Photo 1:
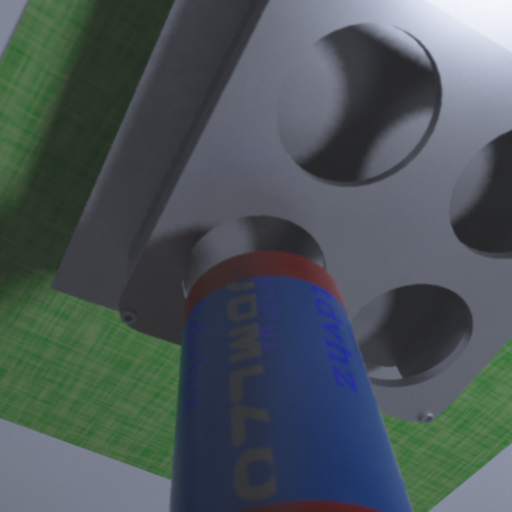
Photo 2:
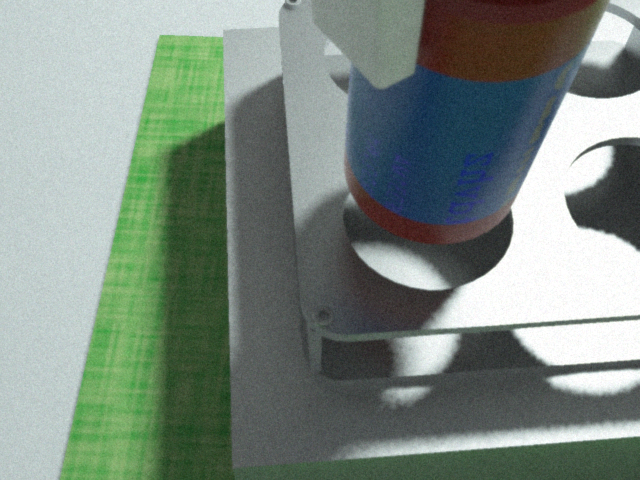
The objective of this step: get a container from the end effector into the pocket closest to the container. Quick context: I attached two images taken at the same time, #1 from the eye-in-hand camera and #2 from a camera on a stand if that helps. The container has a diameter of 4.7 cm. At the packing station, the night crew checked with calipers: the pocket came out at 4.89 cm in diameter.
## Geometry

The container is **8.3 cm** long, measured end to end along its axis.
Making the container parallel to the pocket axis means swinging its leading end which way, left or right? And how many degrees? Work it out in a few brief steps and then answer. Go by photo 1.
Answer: Leading end at (262, 309)
50 mm back along its center line: (283, 480)
If it were straight, that would be at (297, 465)
The difference has a component of 16.7 px left
At about 4.81 px/mm, that's 16.7 / 4.81 = 3.5 mm
Its tail end leans asin(3.5 / 50) = 4° that way, so its leading end points right
Final answer: 4 degrees left
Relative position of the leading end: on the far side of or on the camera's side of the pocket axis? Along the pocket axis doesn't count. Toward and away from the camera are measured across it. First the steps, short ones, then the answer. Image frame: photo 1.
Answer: Photo 1: leading end at (262, 309), pocket at (254, 279)
Photo 2: leading end at (431, 169), pocket at (428, 214)
Let g be the gap along the axis, d the offset away from photo 1's camera, and s the offset to the right in photo 1
s ≈ 0.3 mm
In photo 1 it looks 9.1 mm out along the axis: 0.59 g + 0.81 d = 9.1
In photo 2 it looks 12.1 mm out along the axis: 0.59 g - 0.43 d + 0.69 s = 12.1
Solving: g = 18.5 mm, d = -2.3 mm
Final answer: Camera's side
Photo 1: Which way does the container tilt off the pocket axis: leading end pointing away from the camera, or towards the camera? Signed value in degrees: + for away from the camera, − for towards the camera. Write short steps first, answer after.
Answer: Leading end at (262, 309)
50 mm back along its center line: (283, 480)
If it were straight, that would be at (297, 465)
The difference has a component of 12.5 px away from the camera
At about 3.14 px/mm, that's 12.5 / 3.14 = 4.0 mm
Its tail end leans asin(4.0 / 50) = 5° that way, so its leading end points towards the camera
Final answer: -5
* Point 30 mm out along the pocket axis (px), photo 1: (268, 342)
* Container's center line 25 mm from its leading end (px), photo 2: (445, 113)
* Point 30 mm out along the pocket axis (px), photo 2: (443, 147)
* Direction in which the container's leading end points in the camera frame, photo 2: [-0.01, 0.46, 0.89]
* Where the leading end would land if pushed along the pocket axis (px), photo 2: (422, 209)
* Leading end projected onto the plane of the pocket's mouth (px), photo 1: (254, 273)
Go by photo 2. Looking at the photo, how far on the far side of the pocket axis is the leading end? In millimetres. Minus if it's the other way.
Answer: 1.5
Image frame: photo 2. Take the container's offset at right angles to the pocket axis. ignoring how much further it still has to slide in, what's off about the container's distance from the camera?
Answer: it's too far
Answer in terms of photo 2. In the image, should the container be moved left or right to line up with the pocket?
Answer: Right
